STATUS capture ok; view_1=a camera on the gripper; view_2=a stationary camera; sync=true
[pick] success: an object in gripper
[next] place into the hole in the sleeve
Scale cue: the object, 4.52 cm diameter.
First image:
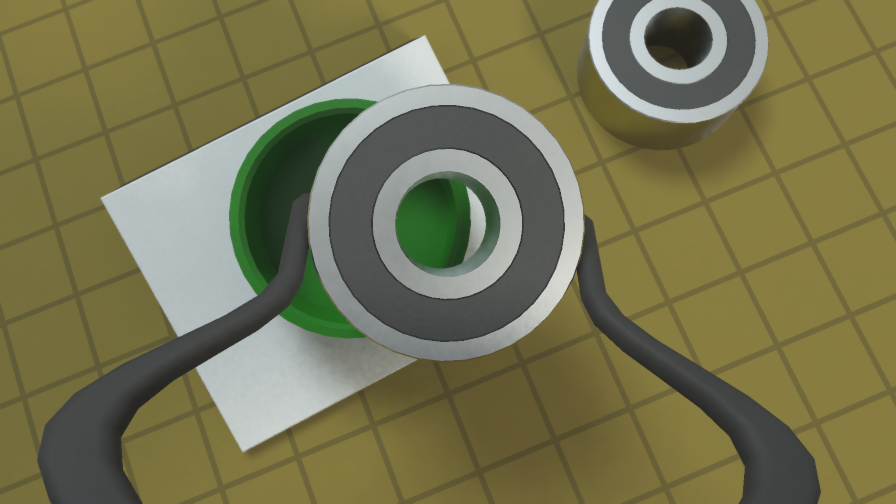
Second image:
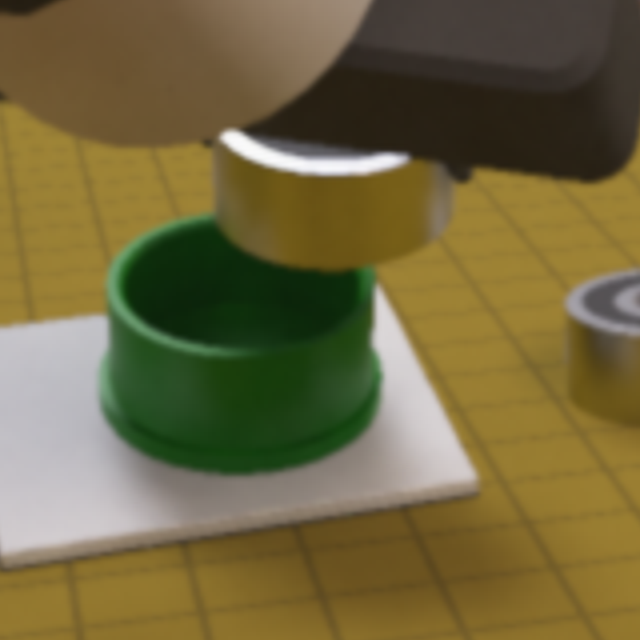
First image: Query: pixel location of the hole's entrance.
[351, 219]
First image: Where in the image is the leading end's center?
[441, 223]
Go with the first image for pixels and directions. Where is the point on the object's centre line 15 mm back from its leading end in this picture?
[445, 224]
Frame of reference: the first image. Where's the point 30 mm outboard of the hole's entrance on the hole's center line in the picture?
[344, 219]
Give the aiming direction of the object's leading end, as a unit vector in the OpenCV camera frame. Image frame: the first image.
[-0.06, -0.05, 1.00]
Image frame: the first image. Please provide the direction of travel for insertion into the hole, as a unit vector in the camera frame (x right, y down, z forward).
[-0.09, -0.05, 0.99]
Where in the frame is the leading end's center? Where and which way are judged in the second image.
[334, 206]
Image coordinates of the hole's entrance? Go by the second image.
[242, 280]
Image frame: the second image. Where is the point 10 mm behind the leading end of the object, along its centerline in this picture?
[334, 160]
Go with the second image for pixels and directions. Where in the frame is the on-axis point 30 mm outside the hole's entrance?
[244, 145]
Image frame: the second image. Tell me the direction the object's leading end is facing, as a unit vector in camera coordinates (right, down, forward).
[-0.05, 0.89, 0.46]
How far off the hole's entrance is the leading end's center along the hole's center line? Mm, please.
19.9 mm
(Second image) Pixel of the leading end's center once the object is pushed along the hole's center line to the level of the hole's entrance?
[331, 294]
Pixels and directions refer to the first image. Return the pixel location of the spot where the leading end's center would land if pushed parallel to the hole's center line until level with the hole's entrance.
[433, 223]
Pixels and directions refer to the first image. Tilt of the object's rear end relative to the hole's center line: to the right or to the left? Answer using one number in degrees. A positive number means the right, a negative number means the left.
-1
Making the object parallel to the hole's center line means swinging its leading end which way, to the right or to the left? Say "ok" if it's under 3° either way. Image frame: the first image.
ok
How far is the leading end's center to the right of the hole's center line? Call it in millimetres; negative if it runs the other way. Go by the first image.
17.7
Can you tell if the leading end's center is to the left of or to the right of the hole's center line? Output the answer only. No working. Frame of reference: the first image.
right
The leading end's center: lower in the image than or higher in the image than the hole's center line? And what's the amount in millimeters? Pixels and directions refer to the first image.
0.8 mm lower
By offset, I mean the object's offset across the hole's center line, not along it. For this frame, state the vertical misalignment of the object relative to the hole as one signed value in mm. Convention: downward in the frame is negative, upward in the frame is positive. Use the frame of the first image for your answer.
-0.8 mm
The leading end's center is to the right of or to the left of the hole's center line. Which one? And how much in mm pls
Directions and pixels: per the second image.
17.1 mm right
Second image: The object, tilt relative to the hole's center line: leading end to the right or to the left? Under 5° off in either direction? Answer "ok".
ok
